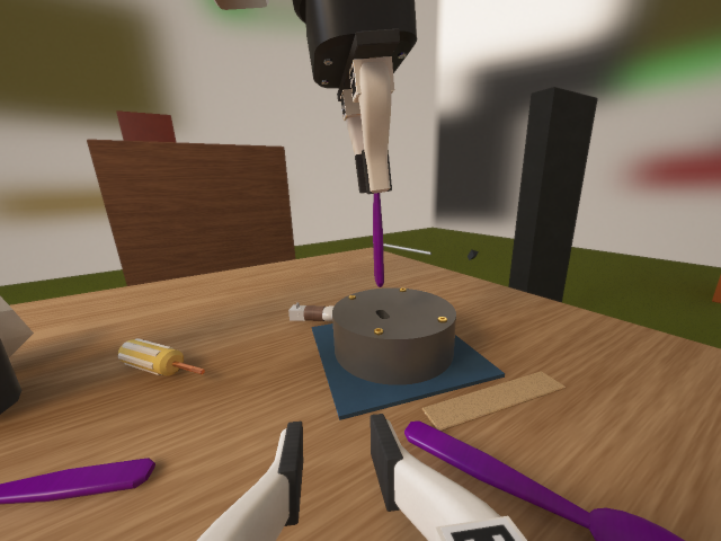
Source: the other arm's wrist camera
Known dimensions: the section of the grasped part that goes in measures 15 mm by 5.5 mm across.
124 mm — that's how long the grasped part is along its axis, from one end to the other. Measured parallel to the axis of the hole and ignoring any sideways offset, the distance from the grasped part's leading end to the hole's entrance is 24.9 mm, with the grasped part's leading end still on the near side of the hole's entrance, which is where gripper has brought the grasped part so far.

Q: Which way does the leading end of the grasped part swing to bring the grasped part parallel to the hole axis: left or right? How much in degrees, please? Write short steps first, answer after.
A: Leading end at (379, 285)
50 mm back along its center line: (377, 220)
If it were straight, that would be at (378, 220)
The difference has a component of 0.9 px left
At about 1.37 px/mm, that's 0.9 / 1.37 = 0.7 mm
Its top leans asin(0.7 / 50) = 1° that way, so its leading end points right
Final answer: Left, 1°
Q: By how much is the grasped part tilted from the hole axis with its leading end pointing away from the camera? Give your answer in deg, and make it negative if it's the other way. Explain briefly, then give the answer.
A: If it were straight, the grasped part would be seen about 71° from end-on
It's seen about 72° from end-on
Its top leans 72 - 71 = 1° away from the camera, so its leading end points towards the camera
Final answer: -1
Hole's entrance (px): (382, 314)
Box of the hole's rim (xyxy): [375, 309, 390, 319]
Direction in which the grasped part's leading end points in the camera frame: [0.05, 0.97, 0.25]
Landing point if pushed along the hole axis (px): (379, 314)
